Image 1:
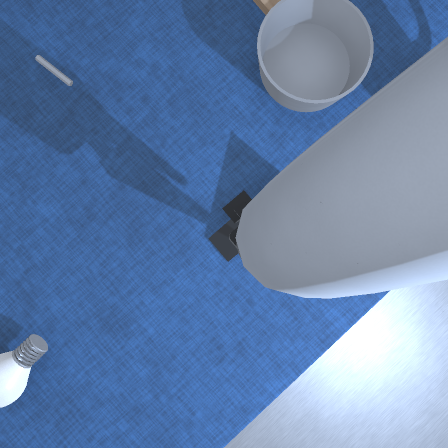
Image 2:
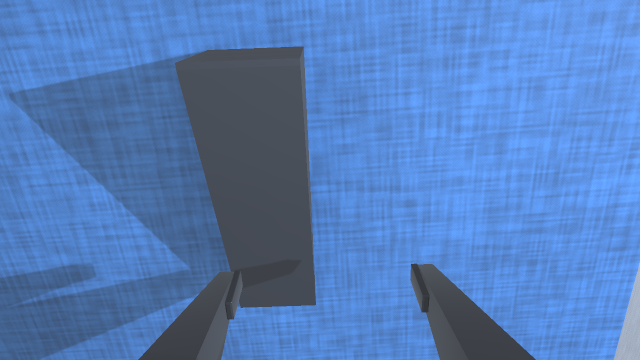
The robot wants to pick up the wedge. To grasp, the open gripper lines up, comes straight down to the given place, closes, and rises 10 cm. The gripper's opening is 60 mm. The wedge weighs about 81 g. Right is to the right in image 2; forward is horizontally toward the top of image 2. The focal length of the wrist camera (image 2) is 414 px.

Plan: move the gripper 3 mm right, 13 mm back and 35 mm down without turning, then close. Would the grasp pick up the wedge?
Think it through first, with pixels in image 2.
Open fingertips: (263, 255) and (398, 250)
Their height above the table: 4 mm
Way in: a finger hits the wedge at (259, 261).
Answer: No.

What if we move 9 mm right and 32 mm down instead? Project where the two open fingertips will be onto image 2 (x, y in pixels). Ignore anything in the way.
(275, 232) and (415, 226)

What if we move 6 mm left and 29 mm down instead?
(239, 235) and (381, 230)
